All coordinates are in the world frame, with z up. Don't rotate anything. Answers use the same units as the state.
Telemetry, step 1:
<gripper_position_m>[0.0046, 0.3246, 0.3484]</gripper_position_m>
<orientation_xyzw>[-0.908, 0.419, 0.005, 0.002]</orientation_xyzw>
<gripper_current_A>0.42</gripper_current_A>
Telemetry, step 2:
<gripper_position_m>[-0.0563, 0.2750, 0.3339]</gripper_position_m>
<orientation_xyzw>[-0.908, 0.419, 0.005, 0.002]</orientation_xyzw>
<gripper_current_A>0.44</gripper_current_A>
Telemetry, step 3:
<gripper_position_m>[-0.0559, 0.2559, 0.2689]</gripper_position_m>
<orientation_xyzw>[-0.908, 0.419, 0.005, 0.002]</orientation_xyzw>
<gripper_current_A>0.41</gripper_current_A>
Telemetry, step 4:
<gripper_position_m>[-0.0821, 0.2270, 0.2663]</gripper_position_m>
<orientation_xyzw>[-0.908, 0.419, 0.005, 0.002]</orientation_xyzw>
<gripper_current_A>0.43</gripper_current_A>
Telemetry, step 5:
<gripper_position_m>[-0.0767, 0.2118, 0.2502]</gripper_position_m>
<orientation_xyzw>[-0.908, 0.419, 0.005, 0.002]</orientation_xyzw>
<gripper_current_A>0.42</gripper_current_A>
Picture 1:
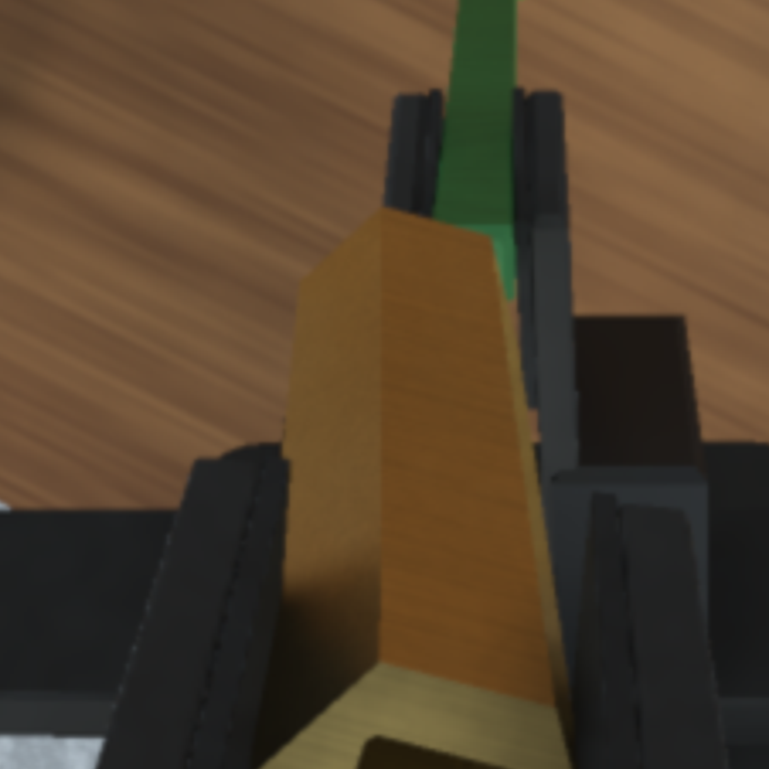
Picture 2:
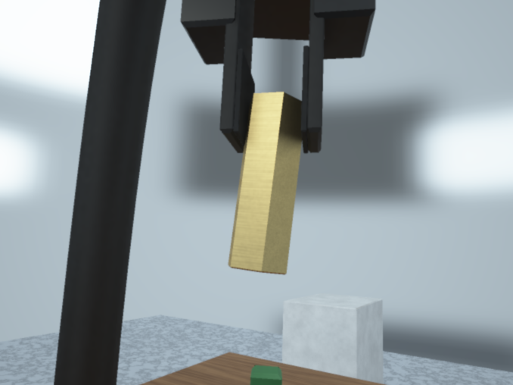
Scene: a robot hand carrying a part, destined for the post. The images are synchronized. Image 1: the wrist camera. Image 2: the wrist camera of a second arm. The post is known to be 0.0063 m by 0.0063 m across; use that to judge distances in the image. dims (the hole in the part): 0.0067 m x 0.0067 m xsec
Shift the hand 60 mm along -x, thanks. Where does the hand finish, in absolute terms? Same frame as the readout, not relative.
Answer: [-0.1367, 0.2118, 0.2502]
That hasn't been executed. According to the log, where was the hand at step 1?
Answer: [0.0046, 0.3246, 0.3484]
